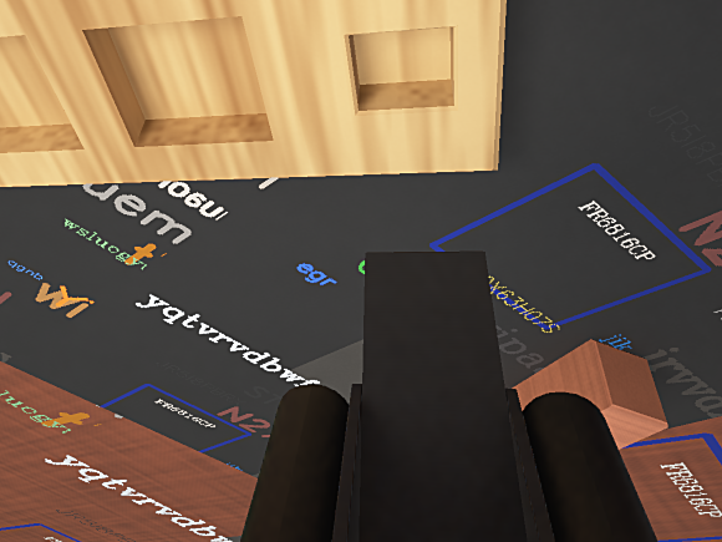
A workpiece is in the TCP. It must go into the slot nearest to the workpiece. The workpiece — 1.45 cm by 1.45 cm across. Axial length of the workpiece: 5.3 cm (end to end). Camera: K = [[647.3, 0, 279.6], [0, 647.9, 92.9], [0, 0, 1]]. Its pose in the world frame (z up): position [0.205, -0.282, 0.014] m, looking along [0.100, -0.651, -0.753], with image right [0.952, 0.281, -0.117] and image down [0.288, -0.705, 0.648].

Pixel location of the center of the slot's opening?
(403,74)
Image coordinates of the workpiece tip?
(425,283)
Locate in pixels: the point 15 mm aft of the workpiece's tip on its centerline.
(432,398)
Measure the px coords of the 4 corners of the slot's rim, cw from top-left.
(348,37), (453,29), (454,108), (358,113)
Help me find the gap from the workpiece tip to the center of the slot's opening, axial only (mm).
44
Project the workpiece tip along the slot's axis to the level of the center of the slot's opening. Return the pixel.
(413,72)
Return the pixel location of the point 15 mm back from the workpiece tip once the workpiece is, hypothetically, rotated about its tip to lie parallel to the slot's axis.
(432,398)
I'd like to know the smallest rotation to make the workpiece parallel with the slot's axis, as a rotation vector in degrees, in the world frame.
[0, 0, 0]
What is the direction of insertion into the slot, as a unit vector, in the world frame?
[0.00, 0.00, -1.00]
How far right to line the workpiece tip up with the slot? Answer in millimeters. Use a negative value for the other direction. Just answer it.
-2
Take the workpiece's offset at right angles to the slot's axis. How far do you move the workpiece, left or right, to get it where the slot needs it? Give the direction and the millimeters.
2 mm left
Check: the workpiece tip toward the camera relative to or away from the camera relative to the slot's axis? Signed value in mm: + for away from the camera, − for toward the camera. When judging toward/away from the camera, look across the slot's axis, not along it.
0
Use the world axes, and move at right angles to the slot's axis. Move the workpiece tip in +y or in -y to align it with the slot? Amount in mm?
1 mm -y
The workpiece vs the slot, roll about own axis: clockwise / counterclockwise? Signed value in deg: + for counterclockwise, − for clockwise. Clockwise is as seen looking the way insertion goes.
0
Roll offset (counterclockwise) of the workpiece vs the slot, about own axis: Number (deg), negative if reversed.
0
